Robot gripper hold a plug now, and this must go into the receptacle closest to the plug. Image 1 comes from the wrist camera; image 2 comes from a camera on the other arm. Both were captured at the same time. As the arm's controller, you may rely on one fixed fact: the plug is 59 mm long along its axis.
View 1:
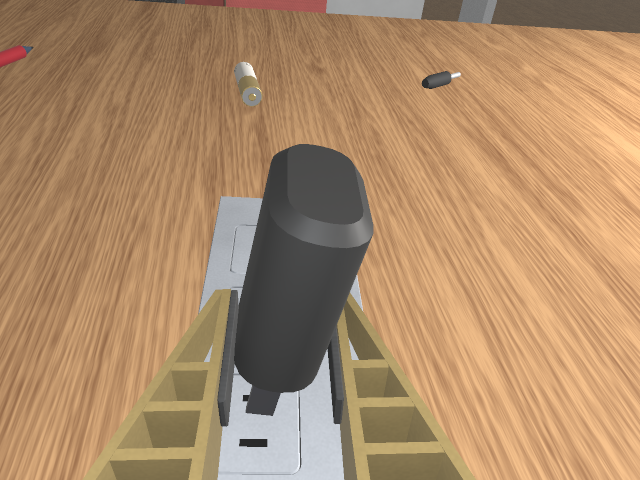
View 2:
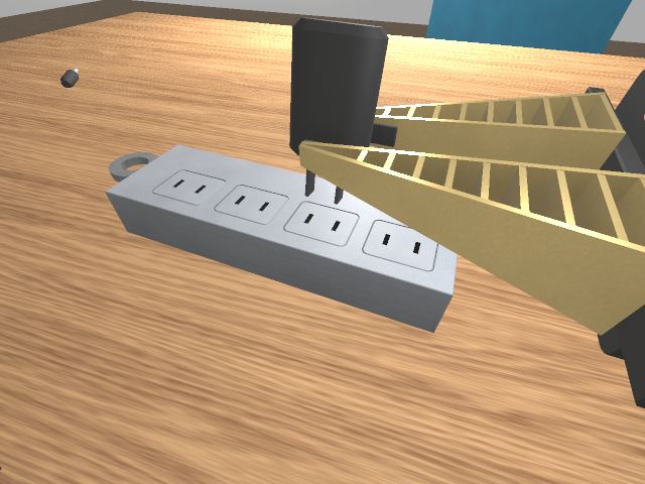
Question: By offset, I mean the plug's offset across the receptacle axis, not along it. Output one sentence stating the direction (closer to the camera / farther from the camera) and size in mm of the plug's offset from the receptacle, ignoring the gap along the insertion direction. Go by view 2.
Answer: The plug is 1.0 mm farther from the camera.
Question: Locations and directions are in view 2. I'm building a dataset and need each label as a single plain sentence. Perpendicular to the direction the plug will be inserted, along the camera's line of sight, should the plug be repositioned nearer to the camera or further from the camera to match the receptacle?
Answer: It should be repositioned nearer to the camera.
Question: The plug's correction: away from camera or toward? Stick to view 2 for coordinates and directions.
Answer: Toward the camera.
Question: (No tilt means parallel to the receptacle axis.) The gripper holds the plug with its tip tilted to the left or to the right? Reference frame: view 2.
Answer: The tip is tilted to the left.
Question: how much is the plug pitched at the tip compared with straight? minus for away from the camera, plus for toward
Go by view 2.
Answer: +8.0°
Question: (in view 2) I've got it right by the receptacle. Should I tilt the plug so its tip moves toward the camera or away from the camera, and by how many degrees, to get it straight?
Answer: Tip away from the camera, 8.0°
